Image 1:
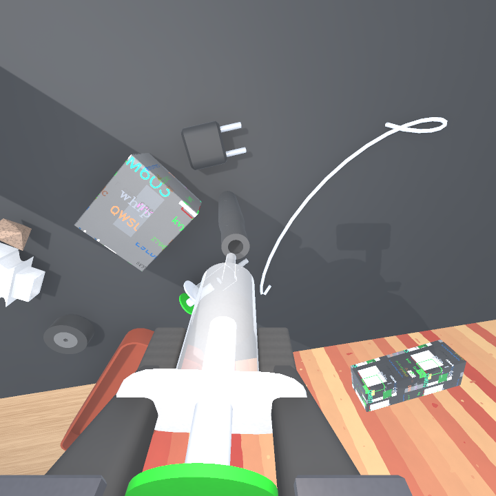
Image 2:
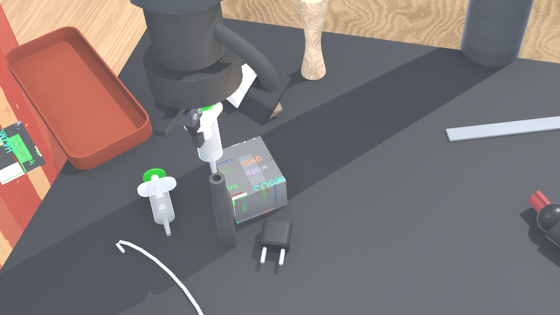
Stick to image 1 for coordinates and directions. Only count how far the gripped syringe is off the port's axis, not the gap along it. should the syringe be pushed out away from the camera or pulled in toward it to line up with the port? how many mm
pulled in toward the camera, 2.7 mm
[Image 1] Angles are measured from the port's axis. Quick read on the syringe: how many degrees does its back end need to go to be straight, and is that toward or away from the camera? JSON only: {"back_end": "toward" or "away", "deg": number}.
{"back_end": "toward", "deg": 3}
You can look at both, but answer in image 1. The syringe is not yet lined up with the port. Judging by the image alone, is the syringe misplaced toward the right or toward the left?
Toward the left
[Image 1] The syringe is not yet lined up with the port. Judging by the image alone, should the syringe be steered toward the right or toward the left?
Toward the right
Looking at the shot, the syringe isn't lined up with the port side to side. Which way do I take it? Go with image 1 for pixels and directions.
Right
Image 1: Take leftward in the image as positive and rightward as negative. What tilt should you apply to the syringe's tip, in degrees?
7°
